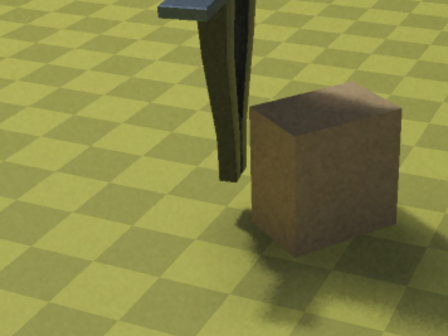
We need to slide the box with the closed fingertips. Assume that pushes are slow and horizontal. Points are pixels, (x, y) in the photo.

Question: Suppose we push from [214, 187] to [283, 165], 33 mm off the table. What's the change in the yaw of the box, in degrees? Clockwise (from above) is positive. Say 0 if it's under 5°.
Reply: 26
